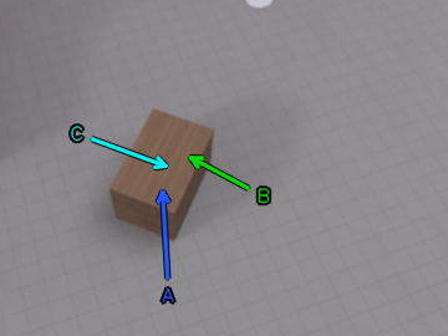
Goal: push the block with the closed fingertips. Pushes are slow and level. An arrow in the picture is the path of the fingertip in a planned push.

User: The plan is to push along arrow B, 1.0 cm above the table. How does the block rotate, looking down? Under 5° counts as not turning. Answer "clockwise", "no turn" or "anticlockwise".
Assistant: anticlockwise
